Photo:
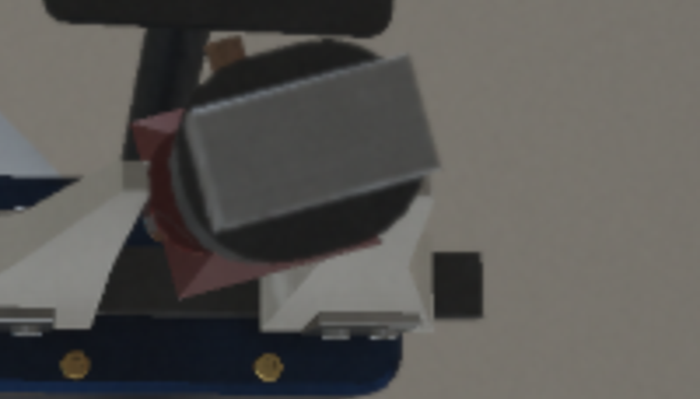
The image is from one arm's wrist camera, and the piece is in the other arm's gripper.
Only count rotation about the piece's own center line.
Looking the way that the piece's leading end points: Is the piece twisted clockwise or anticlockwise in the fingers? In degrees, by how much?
clockwise, 16°
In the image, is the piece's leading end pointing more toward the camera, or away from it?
toward
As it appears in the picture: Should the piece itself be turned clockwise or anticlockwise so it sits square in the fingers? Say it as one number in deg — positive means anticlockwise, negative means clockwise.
-16
